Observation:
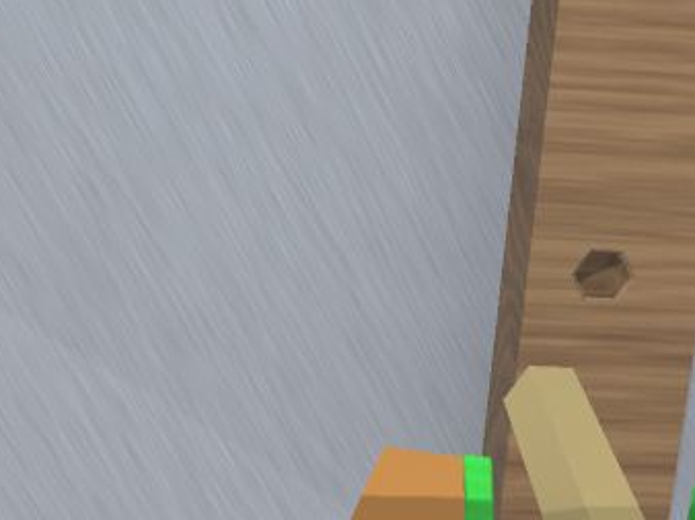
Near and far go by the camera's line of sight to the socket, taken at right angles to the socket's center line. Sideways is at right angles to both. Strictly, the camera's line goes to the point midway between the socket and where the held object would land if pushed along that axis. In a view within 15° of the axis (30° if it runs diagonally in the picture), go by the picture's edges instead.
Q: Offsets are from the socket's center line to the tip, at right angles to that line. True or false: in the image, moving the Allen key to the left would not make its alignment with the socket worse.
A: False

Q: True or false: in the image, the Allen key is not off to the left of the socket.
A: False

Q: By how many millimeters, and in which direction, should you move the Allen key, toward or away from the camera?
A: 27.5 mm away from the camera

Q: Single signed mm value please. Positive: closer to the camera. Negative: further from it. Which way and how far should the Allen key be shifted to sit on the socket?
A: -27.5

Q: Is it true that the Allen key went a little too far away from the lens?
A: No
